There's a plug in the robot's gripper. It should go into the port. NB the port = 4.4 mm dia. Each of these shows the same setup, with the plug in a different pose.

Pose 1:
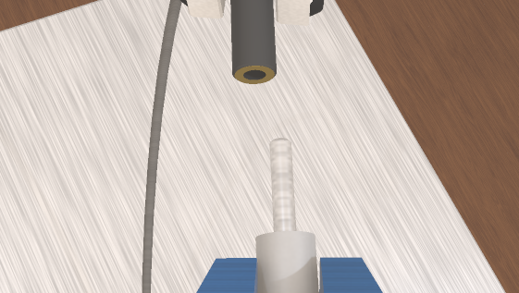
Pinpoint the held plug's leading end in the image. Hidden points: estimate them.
(280, 140)

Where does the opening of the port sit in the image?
(254, 75)

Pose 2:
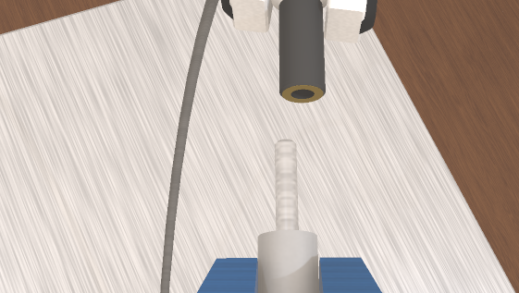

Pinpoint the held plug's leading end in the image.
(285, 141)

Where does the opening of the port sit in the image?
(302, 94)

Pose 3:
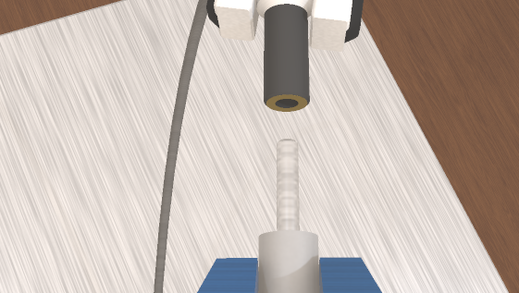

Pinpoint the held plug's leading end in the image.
(287, 141)

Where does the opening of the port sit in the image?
(286, 103)
